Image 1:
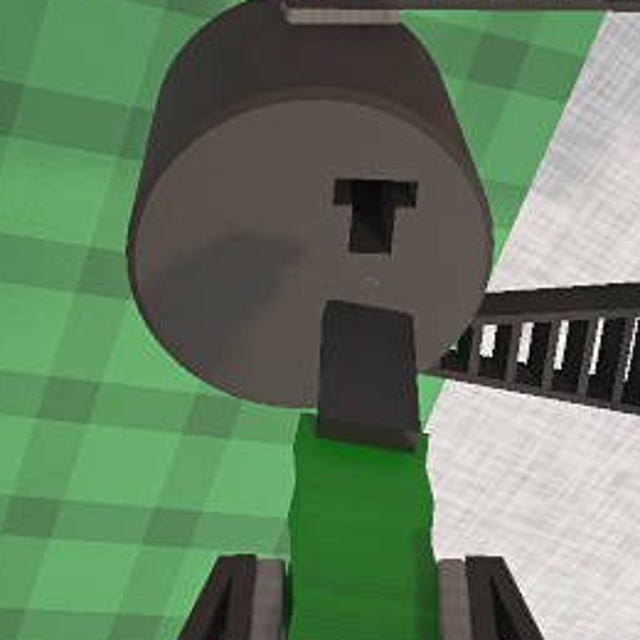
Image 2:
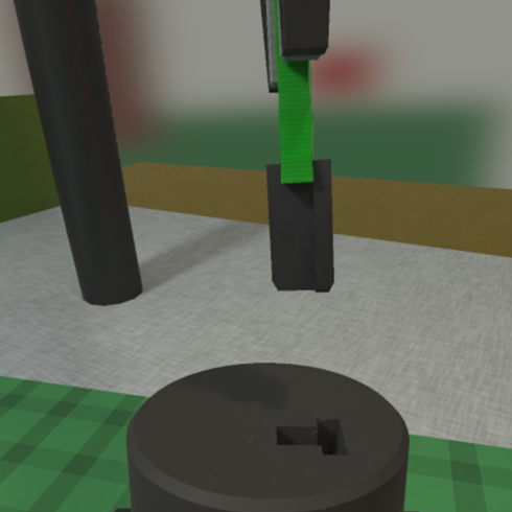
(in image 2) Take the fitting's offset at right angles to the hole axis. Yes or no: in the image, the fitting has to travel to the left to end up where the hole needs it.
No
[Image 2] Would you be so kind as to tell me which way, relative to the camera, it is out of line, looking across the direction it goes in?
Away from the camera
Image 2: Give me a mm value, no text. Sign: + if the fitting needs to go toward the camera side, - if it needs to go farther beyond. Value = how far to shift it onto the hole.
3.2
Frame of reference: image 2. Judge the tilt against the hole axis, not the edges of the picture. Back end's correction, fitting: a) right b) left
a
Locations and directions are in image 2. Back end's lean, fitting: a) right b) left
b
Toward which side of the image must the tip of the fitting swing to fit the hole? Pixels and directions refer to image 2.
Left
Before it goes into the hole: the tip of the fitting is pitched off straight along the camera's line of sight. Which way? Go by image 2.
Toward the lens
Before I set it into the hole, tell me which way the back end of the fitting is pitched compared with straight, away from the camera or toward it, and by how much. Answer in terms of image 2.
Away from the camera by 3.8°
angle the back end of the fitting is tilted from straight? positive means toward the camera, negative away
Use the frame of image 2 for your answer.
-3.8°
